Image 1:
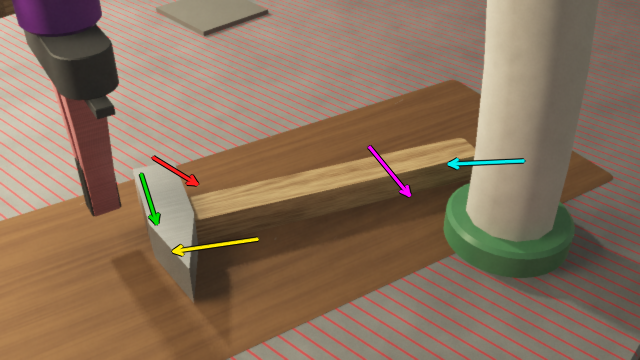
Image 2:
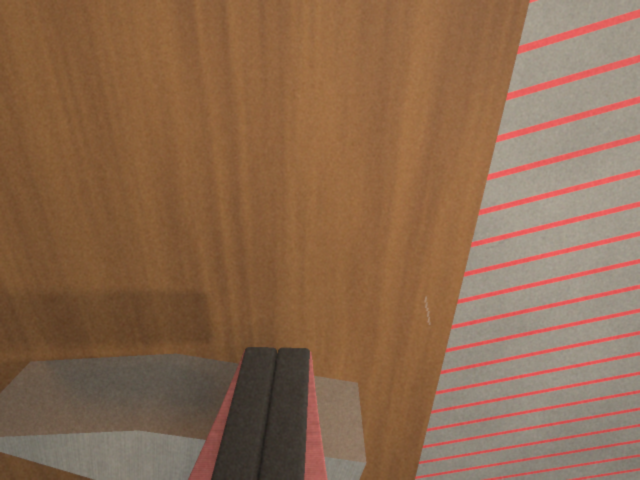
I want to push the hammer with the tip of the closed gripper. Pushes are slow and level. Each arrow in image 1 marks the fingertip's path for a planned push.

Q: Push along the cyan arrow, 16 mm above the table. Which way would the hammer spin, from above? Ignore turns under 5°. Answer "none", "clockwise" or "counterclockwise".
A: none
